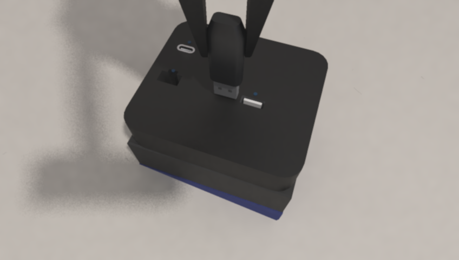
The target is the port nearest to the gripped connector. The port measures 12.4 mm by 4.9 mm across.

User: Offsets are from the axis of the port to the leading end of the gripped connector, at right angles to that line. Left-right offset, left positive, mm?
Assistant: 13.7 mm
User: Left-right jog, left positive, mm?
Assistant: -13.7 mm
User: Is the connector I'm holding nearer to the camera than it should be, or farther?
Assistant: It's farther than it should be.
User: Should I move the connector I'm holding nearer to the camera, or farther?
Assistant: I should move it nearer.
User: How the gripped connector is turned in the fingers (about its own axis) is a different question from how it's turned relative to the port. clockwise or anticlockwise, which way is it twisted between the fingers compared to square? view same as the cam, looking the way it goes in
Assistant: clockwise
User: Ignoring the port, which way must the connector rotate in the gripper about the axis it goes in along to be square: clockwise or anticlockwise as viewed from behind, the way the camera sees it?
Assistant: anticlockwise
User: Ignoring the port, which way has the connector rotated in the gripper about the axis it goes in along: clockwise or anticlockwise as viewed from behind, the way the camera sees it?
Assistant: clockwise
